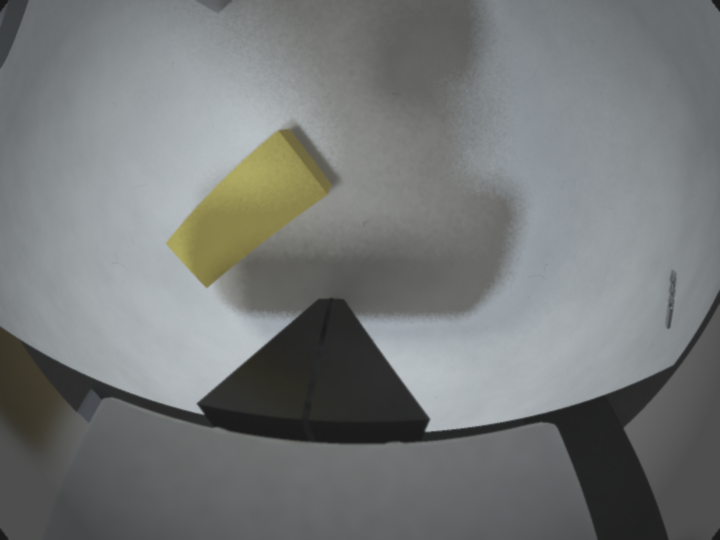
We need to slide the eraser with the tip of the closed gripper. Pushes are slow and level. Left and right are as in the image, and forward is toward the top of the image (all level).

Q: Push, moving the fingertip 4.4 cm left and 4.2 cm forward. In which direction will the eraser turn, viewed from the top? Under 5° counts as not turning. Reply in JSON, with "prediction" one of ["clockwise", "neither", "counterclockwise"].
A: {"prediction": "clockwise"}

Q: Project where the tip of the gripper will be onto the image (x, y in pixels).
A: [205, 213]

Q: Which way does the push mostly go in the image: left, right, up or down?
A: left

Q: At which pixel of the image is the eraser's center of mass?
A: [240, 213]

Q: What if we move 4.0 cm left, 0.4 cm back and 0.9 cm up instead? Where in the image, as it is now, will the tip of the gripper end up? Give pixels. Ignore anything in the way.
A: [233, 330]

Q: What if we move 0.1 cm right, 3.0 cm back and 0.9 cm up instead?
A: [337, 376]

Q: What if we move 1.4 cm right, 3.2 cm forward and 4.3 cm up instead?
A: [377, 323]

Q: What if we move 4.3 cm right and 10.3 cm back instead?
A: [408, 428]
